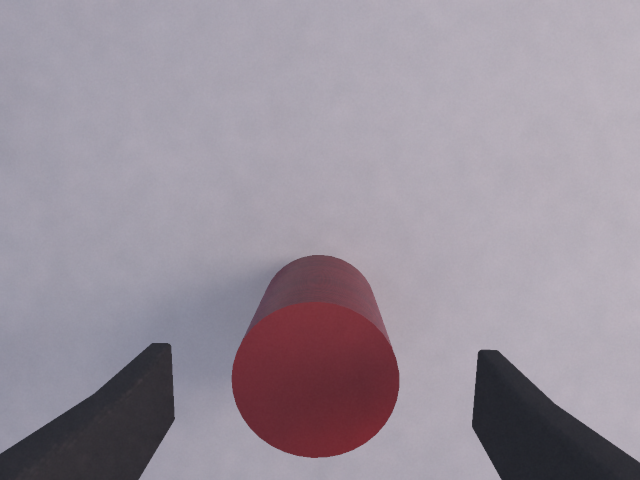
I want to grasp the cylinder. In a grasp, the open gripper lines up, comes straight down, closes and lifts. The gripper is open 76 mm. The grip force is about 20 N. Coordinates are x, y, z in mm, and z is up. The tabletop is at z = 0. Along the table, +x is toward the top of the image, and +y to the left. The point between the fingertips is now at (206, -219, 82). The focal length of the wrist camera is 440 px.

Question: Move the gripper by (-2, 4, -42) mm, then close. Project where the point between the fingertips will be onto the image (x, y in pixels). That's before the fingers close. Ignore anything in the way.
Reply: (313, 332)

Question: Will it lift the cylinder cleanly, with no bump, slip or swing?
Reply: Yes.

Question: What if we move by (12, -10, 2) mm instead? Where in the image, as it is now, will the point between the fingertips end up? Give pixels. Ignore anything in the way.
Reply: (362, 343)

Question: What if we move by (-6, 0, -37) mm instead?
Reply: (324, 347)

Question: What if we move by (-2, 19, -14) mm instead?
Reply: (257, 366)

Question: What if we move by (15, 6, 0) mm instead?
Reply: (298, 331)

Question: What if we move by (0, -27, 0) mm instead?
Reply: (430, 387)
